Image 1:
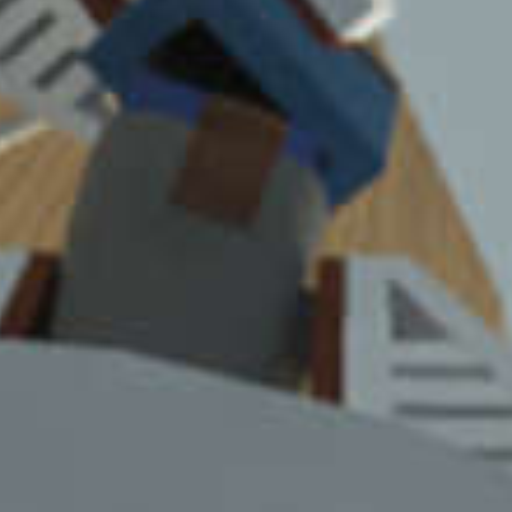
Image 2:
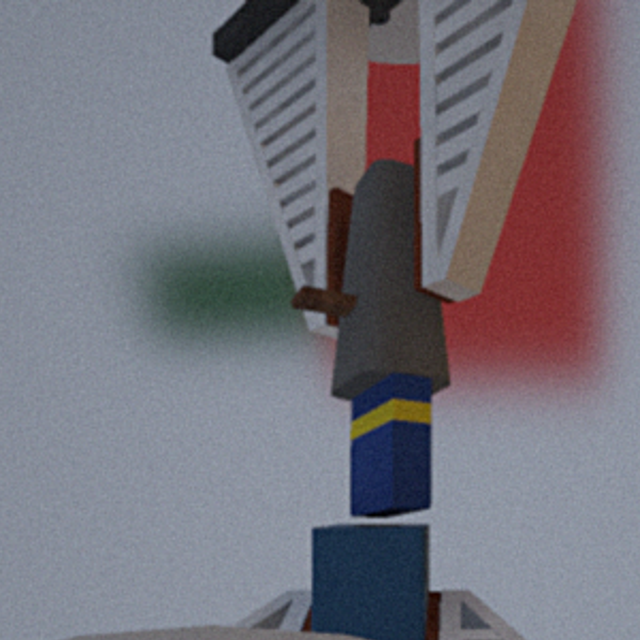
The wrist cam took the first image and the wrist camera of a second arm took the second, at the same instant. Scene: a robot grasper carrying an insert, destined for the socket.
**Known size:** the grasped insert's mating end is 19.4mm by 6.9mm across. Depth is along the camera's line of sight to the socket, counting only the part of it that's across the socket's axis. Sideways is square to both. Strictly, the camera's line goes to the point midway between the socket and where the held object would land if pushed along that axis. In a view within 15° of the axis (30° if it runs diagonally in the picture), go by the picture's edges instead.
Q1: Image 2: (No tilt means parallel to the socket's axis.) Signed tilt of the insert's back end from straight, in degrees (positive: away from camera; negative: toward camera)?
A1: +6°

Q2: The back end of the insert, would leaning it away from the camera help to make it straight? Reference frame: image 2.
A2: No

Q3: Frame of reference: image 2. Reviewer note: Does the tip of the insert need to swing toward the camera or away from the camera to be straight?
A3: The tip needs to swing 6° away from the camera.

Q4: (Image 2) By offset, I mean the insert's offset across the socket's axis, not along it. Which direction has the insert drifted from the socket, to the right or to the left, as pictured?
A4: It has drifted to the right.

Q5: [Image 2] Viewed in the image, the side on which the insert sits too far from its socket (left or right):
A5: Right

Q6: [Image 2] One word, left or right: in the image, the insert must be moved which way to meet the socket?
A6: left
